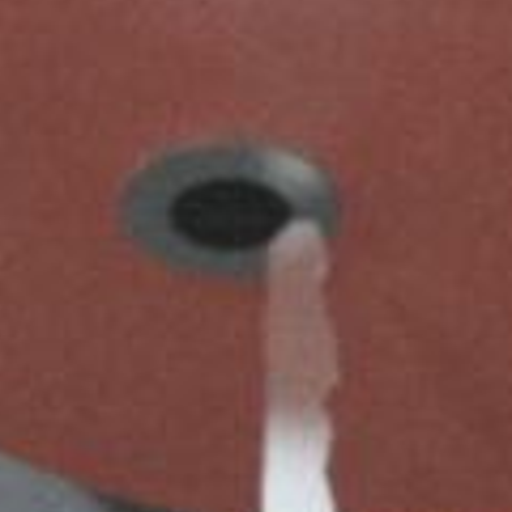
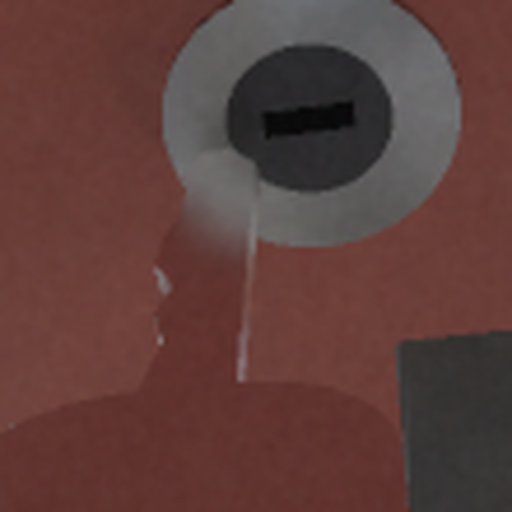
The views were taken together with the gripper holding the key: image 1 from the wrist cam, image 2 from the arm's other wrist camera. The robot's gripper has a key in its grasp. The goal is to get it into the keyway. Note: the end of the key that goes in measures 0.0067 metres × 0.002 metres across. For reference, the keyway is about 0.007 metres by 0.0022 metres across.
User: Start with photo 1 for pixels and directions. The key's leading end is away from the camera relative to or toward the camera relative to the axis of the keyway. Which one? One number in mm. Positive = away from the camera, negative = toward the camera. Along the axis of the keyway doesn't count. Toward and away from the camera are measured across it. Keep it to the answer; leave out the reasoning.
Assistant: -2
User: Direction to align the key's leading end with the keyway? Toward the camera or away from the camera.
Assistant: away
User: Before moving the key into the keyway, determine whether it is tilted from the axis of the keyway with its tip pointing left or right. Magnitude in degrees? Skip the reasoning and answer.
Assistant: 0°
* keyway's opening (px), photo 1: (231, 215)
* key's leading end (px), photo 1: (302, 228)
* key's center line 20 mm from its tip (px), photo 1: (302, 400)
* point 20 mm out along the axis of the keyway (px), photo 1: (226, 384)
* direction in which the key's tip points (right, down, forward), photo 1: [0.00, -0.91, 0.41]
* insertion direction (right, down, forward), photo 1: [0.00, -0.91, 0.41]
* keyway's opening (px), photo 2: (308, 119)
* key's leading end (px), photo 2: (216, 162)
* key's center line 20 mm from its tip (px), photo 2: (199, 293)
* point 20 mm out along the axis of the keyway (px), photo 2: (304, 245)
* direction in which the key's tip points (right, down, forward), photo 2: [0.21, -0.48, 0.85]
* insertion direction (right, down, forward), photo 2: [0.21, -0.48, 0.85]
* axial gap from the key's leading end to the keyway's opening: 3 mm
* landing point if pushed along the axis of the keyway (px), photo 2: (218, 148)
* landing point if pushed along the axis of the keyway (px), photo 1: (302, 207)
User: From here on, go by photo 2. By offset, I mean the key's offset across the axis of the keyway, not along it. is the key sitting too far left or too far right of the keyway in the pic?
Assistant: too far left
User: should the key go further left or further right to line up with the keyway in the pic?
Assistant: further right
